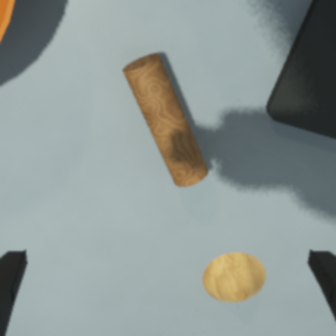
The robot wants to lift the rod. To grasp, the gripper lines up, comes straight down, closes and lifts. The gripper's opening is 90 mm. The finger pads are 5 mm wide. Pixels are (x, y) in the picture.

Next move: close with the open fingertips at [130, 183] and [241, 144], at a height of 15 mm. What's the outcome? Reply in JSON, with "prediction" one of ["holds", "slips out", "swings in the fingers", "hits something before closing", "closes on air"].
{"prediction": "holds"}
